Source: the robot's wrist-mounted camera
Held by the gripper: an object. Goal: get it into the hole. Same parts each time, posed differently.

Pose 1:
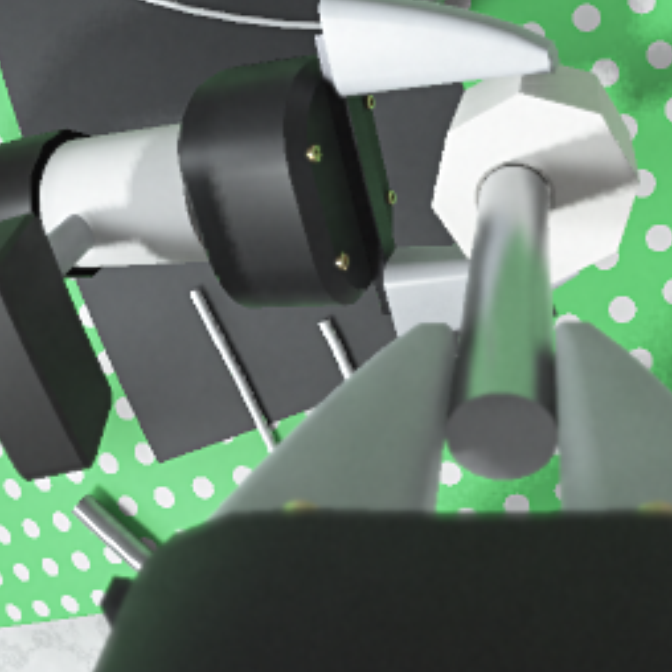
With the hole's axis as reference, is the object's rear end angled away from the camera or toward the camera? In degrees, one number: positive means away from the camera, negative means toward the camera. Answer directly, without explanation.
-2
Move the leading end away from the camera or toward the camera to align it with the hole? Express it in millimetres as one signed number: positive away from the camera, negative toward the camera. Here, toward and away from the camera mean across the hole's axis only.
2
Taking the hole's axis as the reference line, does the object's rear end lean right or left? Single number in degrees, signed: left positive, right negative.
-2
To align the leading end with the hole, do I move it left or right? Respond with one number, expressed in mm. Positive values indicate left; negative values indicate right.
0
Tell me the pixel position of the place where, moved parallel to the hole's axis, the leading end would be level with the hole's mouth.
[515, 191]

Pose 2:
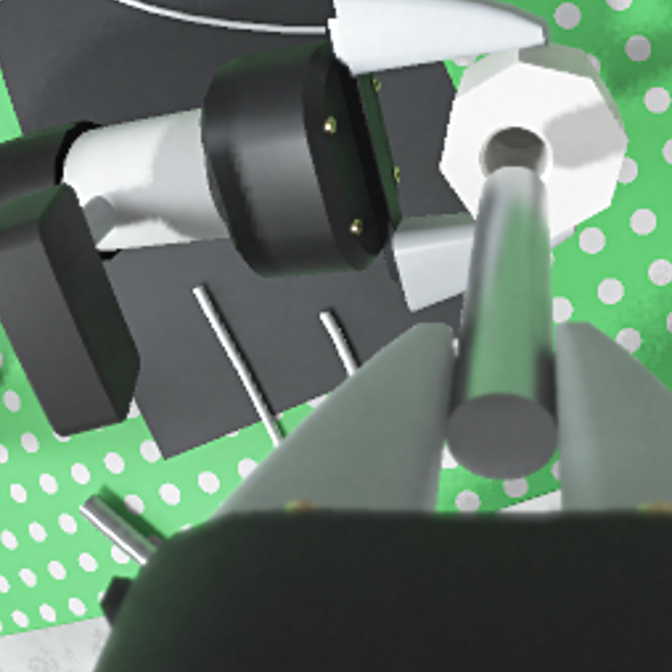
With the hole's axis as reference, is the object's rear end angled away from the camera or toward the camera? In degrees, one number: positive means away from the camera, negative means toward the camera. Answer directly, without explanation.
0
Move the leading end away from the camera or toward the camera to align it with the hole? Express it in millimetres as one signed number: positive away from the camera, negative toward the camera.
0
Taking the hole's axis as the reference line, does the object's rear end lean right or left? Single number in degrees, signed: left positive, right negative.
0
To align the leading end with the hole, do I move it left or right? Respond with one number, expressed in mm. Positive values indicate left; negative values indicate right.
0
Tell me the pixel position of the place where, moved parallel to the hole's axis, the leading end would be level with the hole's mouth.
[516, 159]

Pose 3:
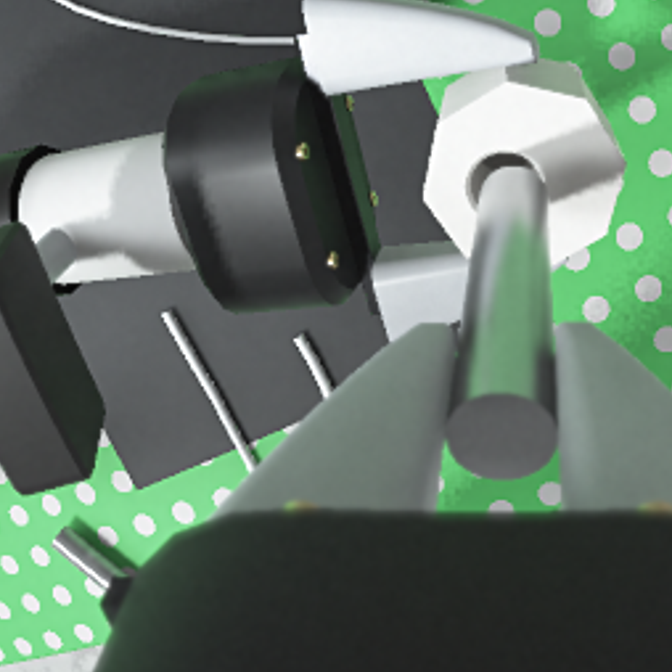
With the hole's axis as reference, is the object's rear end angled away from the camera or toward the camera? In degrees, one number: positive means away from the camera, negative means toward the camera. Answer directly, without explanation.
0
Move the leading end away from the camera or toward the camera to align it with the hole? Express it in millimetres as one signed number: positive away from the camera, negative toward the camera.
0
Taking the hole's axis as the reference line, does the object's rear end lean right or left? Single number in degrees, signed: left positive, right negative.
2
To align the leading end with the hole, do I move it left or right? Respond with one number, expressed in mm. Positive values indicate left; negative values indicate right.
2
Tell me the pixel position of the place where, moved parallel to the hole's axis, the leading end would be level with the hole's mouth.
[513, 185]
